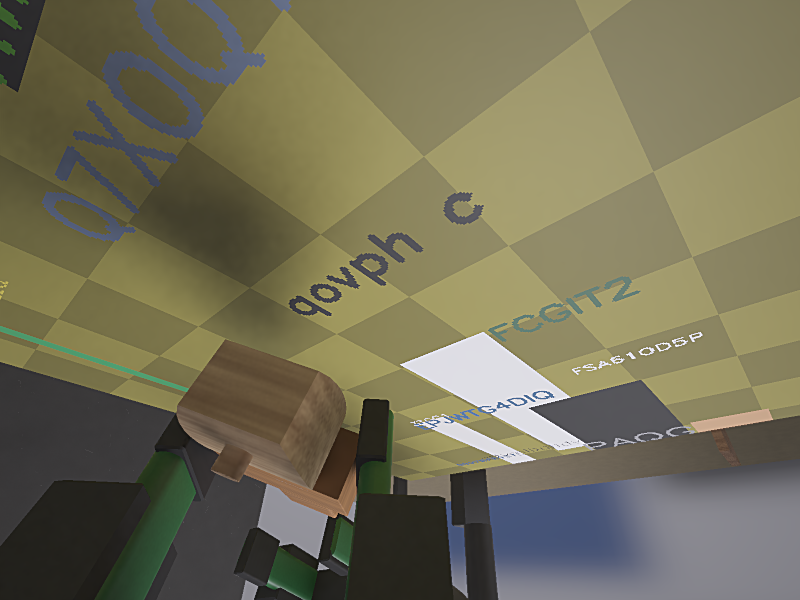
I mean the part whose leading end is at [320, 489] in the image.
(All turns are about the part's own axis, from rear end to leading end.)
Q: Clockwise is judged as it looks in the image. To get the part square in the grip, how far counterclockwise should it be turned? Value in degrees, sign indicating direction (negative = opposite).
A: +18
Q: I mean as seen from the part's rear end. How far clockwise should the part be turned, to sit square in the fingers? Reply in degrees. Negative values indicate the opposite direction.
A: -18
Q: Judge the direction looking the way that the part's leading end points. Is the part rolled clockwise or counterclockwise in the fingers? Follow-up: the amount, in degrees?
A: Clockwise, 18°
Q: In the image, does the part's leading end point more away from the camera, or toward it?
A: Away
